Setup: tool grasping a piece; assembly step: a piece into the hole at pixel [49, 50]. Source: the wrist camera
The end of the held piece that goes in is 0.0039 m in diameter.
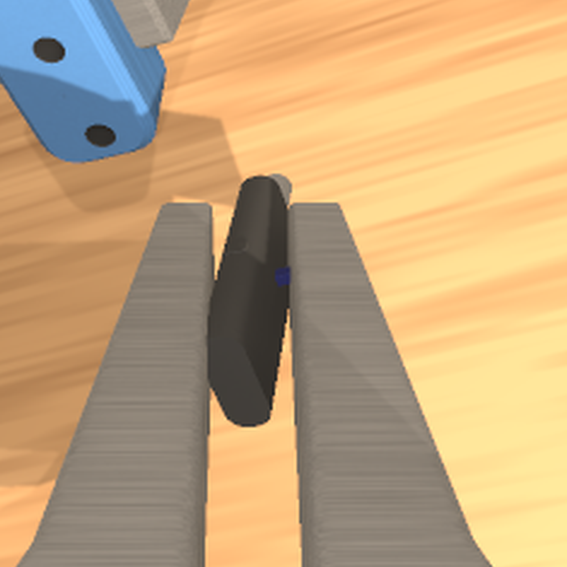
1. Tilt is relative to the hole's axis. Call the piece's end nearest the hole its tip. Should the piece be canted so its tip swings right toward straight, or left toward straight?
Left

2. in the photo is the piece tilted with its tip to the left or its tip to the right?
right

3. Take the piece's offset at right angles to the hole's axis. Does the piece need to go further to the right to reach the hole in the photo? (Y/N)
N

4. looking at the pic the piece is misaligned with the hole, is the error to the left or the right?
to the right

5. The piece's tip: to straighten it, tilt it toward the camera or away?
Toward, by 10.2°.

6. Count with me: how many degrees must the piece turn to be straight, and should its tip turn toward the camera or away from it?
10.2 degrees, toward the camera.
